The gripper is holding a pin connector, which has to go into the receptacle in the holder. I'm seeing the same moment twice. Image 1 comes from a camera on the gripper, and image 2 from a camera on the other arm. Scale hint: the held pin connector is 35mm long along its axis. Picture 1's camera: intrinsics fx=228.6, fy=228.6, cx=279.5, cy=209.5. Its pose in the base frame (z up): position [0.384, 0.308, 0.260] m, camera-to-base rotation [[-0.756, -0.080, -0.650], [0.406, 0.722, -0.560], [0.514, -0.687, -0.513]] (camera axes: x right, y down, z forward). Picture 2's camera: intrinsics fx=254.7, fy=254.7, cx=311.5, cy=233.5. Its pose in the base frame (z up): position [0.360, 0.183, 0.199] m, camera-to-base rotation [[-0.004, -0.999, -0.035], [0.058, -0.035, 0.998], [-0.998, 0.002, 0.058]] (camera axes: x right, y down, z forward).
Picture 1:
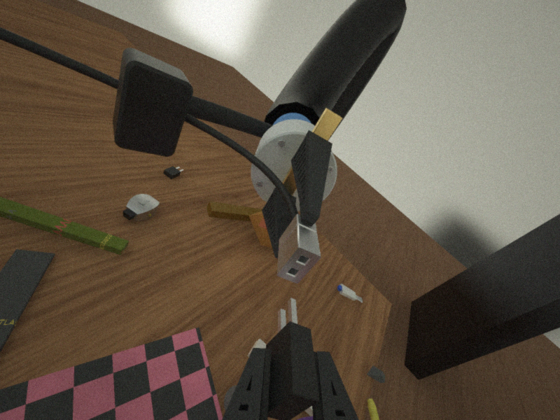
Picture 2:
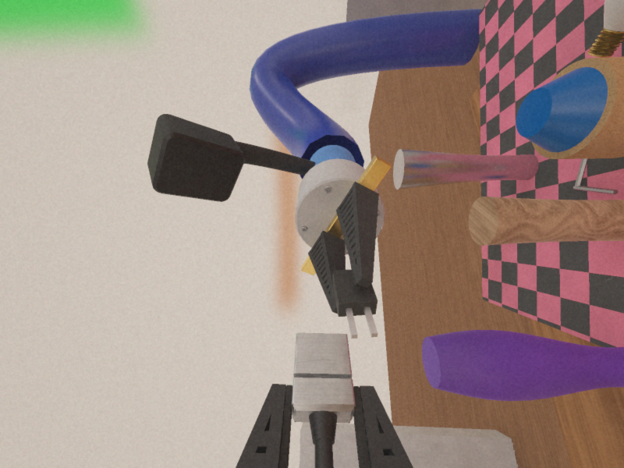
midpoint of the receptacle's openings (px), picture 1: (298, 266)
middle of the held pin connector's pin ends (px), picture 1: (286, 305)
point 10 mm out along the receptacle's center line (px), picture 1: (299, 287)
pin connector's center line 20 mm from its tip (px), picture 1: (288, 355)
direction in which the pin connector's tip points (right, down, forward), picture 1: [0.00, -0.50, 0.87]
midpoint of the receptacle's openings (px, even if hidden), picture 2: (321, 341)
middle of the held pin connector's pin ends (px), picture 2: (364, 335)
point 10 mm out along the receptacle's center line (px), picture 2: (320, 319)
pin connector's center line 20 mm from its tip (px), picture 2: (354, 297)
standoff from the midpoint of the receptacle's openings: 5.9 mm
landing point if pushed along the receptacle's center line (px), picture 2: (367, 349)
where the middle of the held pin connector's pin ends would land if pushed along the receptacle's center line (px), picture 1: (286, 294)
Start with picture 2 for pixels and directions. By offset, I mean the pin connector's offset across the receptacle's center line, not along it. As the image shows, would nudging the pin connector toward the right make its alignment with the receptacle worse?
Yes
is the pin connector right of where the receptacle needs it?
yes
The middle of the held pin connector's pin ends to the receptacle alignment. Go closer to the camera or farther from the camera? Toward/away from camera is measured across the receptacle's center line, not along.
closer
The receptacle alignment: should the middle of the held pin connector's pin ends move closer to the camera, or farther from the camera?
closer
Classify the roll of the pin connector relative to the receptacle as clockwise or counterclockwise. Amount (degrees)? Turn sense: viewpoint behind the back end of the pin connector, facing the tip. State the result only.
3° clockwise
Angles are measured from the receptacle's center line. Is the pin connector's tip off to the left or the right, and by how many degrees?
The right, 4°
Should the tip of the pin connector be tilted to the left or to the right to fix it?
The tip should be tilted to the left.
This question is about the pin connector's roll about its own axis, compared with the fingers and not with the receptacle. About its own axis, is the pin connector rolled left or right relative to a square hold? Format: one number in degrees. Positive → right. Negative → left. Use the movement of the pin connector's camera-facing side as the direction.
-29
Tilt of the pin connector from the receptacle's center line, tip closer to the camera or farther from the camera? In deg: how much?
0°
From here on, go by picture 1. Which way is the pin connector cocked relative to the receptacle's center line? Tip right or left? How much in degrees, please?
2° left
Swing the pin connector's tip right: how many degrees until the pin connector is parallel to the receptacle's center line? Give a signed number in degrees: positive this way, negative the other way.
+2
